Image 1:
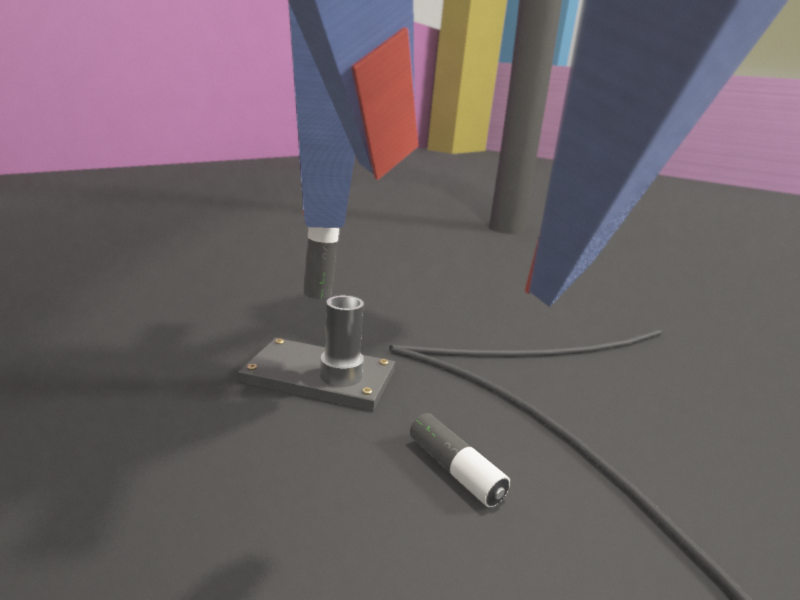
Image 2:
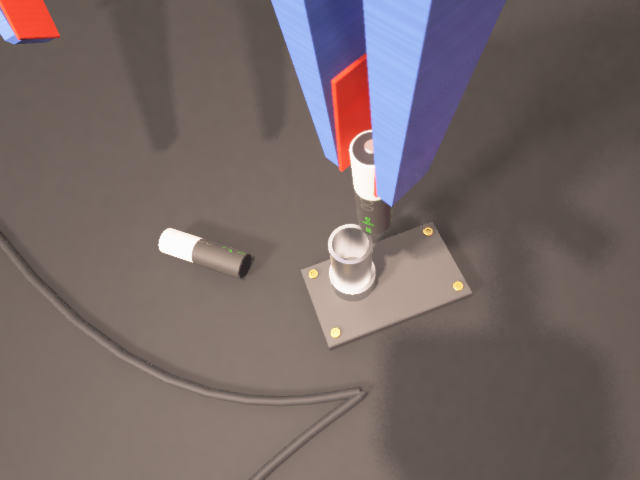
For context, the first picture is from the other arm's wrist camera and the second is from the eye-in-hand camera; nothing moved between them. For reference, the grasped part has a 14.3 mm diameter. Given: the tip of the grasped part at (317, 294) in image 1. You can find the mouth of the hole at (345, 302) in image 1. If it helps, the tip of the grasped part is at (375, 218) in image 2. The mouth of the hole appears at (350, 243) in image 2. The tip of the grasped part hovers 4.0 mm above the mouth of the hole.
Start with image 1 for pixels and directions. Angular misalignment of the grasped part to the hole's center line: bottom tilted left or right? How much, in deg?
Left, 3.5°

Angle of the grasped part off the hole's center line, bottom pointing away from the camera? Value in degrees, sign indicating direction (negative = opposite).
-0.7

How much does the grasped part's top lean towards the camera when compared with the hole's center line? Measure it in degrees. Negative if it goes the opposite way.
-0.7
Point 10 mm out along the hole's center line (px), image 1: (346, 284)
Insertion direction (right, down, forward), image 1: [-0.09, 0.92, 0.37]
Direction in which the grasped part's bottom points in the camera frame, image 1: [-0.15, 0.92, 0.35]
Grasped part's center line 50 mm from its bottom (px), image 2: (372, 147)
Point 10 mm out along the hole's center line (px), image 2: (349, 232)
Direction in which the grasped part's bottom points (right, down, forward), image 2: [0.13, 0.40, 0.91]
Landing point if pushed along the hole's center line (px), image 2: (374, 223)
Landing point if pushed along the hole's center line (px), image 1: (317, 301)
